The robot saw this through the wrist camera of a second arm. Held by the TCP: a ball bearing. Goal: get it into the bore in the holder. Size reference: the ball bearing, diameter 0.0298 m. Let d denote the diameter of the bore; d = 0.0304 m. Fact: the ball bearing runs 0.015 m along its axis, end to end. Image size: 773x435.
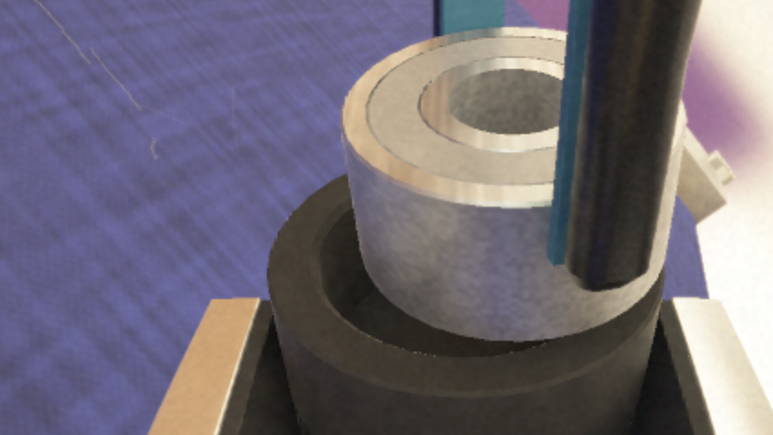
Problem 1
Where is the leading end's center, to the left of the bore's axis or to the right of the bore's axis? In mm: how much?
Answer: right, 4.7 mm
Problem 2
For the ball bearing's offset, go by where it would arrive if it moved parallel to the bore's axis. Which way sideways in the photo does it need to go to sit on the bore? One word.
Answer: left
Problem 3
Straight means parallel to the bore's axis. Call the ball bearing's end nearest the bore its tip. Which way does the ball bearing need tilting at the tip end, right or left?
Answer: Left
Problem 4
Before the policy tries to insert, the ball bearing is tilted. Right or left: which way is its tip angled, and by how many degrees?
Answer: Right, 2.2 degrees
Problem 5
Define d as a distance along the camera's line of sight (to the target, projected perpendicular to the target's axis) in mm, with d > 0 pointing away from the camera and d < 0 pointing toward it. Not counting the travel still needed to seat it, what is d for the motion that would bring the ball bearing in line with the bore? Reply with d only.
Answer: 1.9
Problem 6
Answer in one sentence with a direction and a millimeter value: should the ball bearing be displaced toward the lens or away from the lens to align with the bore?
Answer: It should be displaced 1.9 mm away from the lens.
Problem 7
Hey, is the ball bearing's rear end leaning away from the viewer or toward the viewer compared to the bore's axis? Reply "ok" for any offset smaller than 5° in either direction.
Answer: ok
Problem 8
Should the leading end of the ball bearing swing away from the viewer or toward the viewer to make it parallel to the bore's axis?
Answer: toward
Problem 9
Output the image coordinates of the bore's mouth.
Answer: (465, 246)
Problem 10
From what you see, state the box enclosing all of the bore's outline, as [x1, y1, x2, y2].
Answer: [317, 168, 614, 349]
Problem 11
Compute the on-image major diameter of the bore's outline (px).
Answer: 297 px
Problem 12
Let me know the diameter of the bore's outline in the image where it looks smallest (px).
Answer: 182 px
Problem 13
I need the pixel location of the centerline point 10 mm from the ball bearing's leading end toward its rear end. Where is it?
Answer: (513, 143)
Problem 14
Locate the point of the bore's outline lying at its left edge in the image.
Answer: (319, 245)
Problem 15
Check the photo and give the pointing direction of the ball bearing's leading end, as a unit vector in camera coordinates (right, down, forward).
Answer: [0.04, 0.61, 0.79]
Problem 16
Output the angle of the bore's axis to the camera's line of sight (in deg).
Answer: 52.4°
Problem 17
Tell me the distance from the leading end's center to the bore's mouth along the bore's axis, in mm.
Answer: 3.8 mm
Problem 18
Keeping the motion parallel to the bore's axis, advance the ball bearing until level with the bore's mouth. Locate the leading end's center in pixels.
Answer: (511, 259)
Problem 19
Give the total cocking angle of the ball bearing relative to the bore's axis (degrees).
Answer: 4.0°
